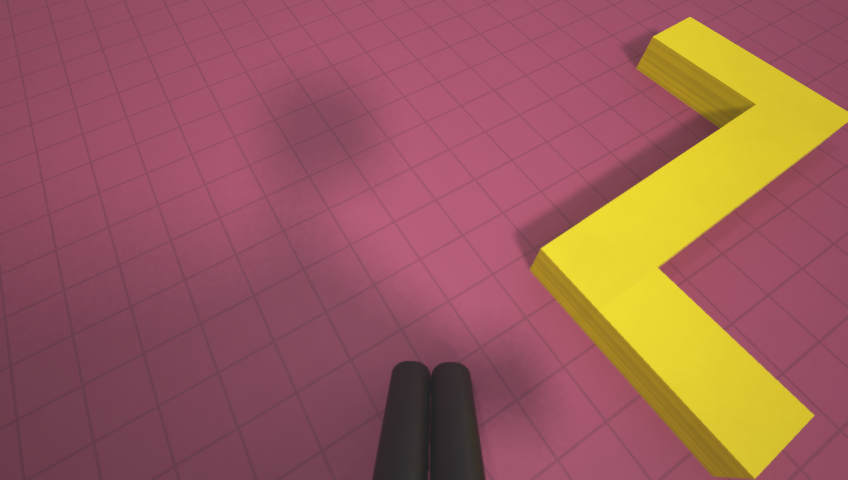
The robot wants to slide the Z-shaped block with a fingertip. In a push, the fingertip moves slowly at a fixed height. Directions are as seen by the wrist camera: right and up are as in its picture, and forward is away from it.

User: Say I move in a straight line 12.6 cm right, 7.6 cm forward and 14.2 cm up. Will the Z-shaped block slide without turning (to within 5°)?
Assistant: No

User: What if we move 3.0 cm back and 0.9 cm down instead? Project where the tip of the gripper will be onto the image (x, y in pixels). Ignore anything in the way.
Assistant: [433, 452]

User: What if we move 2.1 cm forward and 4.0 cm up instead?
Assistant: [430, 246]
